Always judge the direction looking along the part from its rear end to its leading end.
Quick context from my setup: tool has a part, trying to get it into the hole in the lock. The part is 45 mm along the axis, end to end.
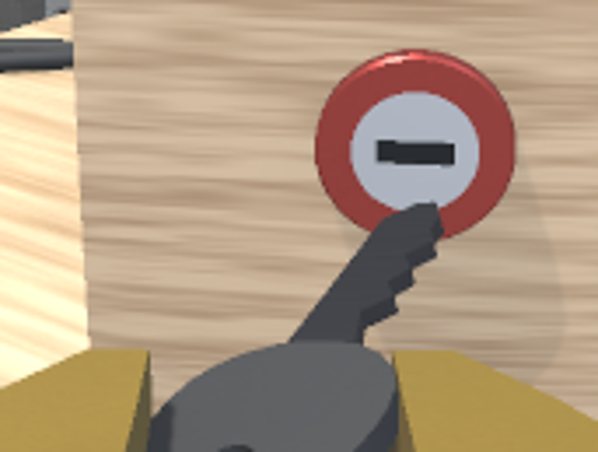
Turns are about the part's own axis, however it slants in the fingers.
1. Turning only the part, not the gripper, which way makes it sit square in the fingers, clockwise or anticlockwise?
clockwise
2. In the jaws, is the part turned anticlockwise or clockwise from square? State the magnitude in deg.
anticlockwise, 20°
